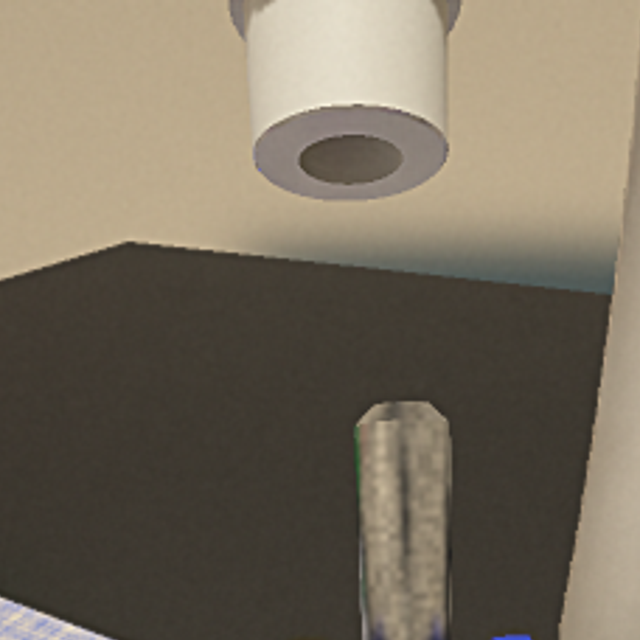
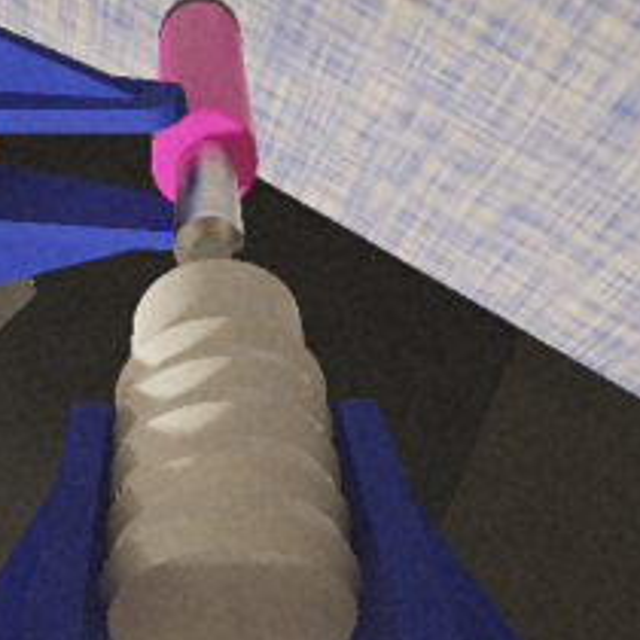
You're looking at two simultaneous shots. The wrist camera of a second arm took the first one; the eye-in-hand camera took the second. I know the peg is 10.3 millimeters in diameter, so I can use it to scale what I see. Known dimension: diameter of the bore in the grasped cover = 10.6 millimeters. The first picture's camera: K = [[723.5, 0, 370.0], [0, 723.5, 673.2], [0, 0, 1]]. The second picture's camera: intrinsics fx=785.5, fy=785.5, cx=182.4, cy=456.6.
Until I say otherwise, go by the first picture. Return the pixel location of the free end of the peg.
[401, 406]
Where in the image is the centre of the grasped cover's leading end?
[350, 161]
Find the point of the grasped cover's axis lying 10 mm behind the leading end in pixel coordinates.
[346, 47]
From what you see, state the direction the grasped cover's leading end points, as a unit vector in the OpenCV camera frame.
[0.03, 0.98, 0.22]
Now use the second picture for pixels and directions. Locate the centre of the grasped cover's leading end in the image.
[216, 330]
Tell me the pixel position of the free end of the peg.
[209, 255]
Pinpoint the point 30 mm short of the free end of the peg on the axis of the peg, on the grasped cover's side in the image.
[215, 392]
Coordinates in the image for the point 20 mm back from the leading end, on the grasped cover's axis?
[222, 448]
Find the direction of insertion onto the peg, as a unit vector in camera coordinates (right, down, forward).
[0.00, -0.72, 0.70]
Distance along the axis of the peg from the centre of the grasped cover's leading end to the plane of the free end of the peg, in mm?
24.0 mm
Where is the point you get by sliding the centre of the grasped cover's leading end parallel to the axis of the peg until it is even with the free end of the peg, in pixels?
[211, 227]
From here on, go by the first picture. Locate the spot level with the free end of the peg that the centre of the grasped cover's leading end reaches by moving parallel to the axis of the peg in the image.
[360, 409]
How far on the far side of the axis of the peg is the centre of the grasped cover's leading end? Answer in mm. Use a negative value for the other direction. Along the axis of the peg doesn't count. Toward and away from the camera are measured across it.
1.1
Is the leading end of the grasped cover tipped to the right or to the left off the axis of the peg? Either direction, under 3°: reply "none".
none
